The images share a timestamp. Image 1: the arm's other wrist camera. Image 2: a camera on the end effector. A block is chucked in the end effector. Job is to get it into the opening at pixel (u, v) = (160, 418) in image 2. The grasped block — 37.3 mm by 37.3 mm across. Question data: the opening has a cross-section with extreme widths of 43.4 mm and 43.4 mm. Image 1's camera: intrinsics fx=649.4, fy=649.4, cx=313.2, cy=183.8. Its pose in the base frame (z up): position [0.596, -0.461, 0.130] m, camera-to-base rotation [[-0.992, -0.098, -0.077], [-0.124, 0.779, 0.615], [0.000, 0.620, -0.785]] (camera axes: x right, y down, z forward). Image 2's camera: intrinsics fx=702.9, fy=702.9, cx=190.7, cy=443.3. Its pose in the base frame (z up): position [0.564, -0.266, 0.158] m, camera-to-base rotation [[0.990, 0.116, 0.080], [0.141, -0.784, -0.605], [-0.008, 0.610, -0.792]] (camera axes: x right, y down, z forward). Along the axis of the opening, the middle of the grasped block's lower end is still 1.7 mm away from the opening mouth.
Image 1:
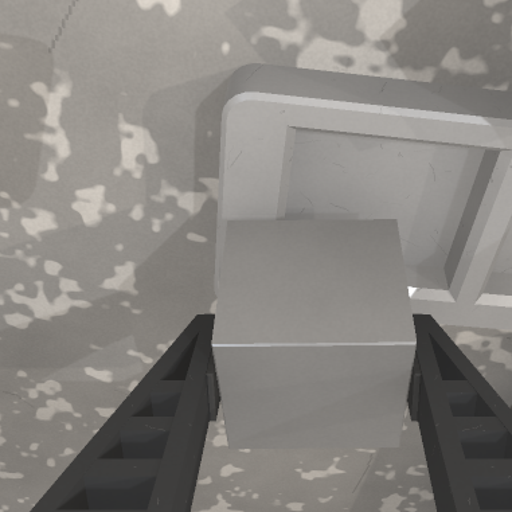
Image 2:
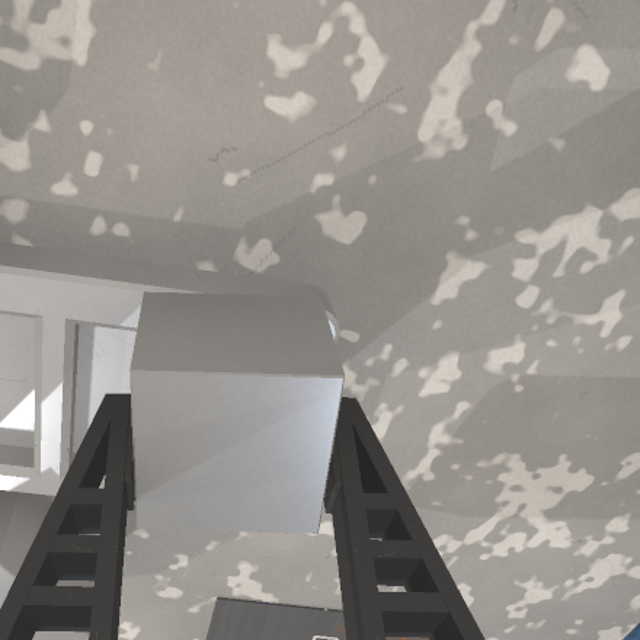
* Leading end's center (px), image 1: (312, 276)
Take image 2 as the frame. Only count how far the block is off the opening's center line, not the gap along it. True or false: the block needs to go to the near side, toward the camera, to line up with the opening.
False
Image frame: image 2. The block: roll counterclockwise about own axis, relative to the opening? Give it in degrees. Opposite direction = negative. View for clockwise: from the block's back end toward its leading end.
7
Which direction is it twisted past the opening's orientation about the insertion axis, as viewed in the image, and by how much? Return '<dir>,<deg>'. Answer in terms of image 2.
counterclockwise,7
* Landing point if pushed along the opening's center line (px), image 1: (312, 270)
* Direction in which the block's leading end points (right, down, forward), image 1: [-0.01, -0.64, 0.77]
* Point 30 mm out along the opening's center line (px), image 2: (154, 502)
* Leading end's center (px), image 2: (228, 370)
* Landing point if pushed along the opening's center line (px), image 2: (227, 366)
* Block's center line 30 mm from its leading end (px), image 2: (231, 448)
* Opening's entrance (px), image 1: (380, 223)
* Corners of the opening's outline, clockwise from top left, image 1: (295, 135), (502, 156), (450, 296), (276, 281)
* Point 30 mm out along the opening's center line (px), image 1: (393, 329)
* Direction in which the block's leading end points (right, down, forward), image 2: [0.02, -0.59, 0.81]
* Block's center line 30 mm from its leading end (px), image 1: (314, 386)
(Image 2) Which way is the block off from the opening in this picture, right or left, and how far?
Right, 15.7 mm
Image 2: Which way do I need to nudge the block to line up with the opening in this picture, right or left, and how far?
Left, 15.7 mm
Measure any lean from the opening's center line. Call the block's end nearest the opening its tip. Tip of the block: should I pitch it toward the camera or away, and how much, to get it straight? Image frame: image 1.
Away, 2°
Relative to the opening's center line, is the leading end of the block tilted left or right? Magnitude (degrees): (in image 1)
Left, 1 deg
